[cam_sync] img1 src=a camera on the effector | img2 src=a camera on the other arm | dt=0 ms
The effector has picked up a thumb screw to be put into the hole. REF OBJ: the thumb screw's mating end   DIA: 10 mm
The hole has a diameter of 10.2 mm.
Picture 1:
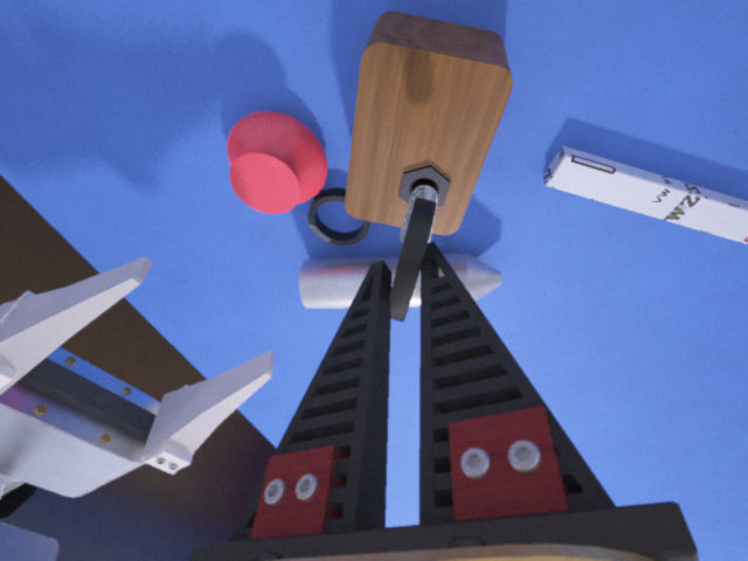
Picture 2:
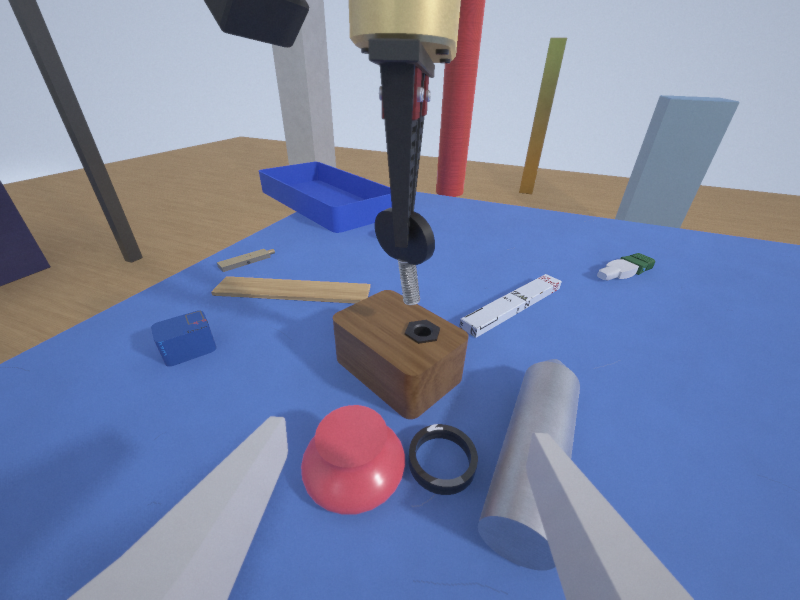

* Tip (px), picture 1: (424, 196)
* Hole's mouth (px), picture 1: (423, 190)
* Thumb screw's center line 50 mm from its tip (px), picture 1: (404, 281)
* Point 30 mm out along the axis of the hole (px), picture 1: (420, 238)
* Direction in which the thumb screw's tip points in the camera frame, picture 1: [0.20, -0.62, 0.75]
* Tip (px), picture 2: (411, 300)
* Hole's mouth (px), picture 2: (422, 330)
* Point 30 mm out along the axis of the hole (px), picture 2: (425, 287)
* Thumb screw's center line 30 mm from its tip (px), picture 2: (405, 254)
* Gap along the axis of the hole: 17.0 mm
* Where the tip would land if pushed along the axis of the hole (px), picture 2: (410, 324)
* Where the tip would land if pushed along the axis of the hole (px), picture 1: (426, 171)
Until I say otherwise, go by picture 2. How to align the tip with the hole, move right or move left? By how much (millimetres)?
Right, 7.3 mm
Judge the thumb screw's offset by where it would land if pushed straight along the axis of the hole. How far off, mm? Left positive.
7.3 mm
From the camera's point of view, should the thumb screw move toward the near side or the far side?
Toward the near side.
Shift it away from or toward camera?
Toward
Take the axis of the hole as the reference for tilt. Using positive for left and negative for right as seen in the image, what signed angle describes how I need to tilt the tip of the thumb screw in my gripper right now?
9°
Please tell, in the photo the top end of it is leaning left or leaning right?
left
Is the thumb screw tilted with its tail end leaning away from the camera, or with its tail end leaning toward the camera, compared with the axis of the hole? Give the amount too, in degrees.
0°
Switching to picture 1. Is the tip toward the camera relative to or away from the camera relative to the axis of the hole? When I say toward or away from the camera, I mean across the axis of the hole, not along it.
Toward
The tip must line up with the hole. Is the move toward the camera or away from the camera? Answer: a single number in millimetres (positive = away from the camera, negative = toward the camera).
+8.9
